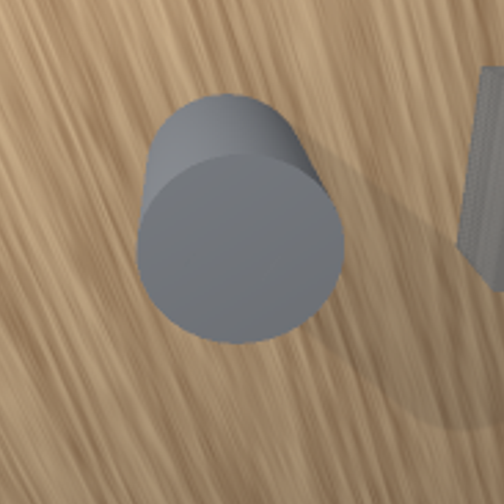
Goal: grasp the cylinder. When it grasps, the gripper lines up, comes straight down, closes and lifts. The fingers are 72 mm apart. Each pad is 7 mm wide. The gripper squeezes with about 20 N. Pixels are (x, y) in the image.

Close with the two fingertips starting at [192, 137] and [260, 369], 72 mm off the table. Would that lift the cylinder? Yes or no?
No
